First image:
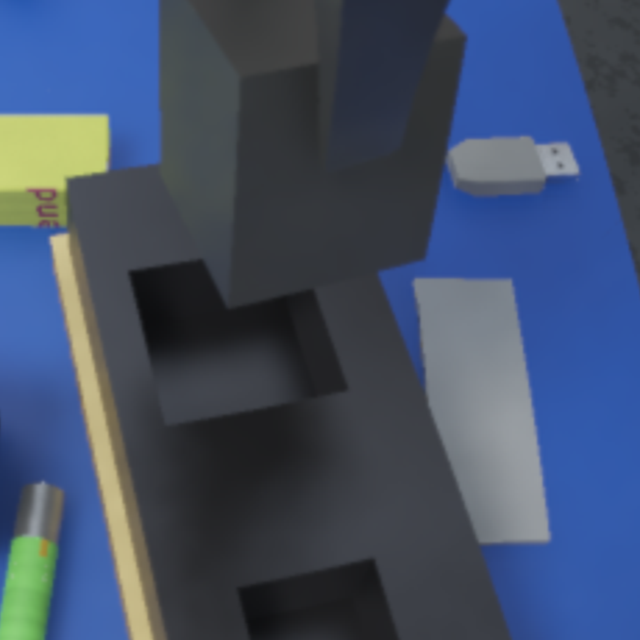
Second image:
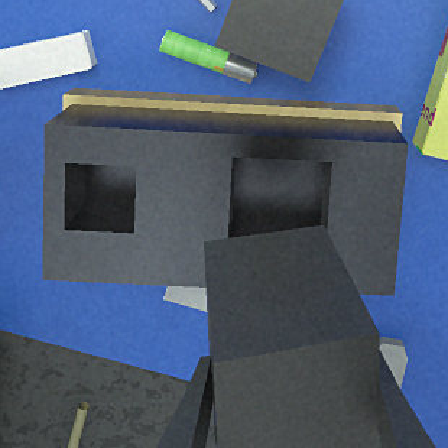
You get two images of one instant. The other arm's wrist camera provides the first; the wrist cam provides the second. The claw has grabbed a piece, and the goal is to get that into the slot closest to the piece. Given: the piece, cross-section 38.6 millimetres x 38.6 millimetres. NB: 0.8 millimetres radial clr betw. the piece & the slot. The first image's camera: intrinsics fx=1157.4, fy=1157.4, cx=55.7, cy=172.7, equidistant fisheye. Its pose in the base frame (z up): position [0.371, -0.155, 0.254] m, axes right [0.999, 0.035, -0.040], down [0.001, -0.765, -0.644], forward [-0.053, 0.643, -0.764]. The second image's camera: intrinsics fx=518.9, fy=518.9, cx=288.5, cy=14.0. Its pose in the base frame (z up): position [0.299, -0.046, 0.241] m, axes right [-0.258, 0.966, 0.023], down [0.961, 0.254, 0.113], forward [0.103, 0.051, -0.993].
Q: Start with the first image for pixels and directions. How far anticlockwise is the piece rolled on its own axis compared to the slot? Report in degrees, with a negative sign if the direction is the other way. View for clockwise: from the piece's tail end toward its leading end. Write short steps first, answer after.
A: Across its leading end, its midline runs from [191, 236] to [379, 194]
Matched to the slot, that would run from [189, 230] to [383, 199]
So it's rolled about 5° anticlockwise
=> 5
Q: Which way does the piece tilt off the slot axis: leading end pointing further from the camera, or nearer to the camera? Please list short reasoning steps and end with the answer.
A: If it were straight, the piece would be seen about 39° from end-on
It's seen about 49° from end-on
Its tail end leans 49 - 39 = 10° further from the camera, so its leading end points nearer to the camera
=> Nearer
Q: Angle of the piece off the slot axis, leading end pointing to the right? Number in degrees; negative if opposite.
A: 4
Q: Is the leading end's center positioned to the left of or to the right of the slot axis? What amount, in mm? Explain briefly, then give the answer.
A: Leading end at [288, 215], slot at [235, 329]
Gap along the axis ≈ 44.1 mm
Pushed straight in, it lands at [264, 339]
Its miss has a component of 30.1 px to the right
Scale that way ≈ 4.56 px/mm
Offset = 30.1 / 4.56 = 6.6 mm
=> Right, 6.6 mm
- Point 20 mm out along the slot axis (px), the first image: [243, 277]
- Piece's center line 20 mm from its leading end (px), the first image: [296, 130]
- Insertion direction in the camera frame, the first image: [0.04, 0.64, 0.76]
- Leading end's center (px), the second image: [266, 288]
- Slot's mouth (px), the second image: [279, 207]
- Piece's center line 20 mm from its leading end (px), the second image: [278, 334]
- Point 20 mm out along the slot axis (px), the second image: [279, 233]
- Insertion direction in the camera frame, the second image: [-0.02, -0.11, 0.99]
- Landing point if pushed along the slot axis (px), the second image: [269, 219]
